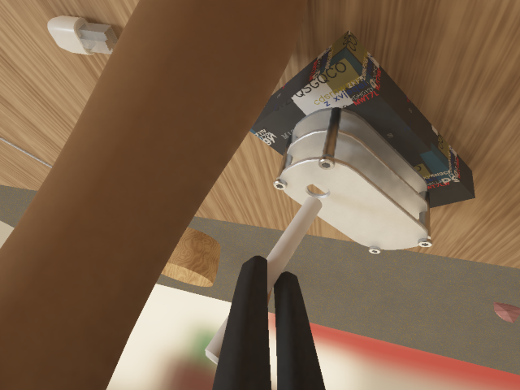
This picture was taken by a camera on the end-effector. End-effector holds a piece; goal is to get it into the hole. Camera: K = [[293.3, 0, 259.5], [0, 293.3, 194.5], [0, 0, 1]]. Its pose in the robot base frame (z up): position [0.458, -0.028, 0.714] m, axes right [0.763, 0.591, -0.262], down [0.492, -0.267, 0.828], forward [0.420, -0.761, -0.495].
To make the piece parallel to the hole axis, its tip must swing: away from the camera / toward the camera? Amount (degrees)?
toward, 8.3°
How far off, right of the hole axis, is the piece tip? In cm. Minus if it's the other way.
-0.01
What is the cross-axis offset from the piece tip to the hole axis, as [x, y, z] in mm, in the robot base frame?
[0.5, -0.5, 0.0]
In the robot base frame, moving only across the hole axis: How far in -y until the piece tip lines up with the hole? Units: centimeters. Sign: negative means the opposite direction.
0.05
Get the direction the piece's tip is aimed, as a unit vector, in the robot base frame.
[0.31, 0.08, -0.95]
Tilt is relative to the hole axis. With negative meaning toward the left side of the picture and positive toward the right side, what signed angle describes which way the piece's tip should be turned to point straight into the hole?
-16.6°
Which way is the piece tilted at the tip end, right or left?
Right
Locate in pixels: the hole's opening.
[317, 191]
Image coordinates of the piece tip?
[315, 201]
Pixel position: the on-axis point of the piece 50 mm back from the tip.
[255, 294]
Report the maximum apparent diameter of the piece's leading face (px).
12 px
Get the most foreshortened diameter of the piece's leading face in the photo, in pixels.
7 px
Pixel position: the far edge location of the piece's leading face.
[314, 204]
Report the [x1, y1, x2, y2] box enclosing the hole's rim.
[307, 185, 328, 197]
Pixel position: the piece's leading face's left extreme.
[310, 198]
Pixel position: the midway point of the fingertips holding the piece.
[270, 269]
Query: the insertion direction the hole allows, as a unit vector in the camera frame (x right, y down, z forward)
[0.26, -0.83, 0.49]
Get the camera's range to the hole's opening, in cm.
13.8 cm
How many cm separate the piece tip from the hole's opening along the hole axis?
0.58 cm
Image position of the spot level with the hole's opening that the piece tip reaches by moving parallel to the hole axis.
[317, 190]
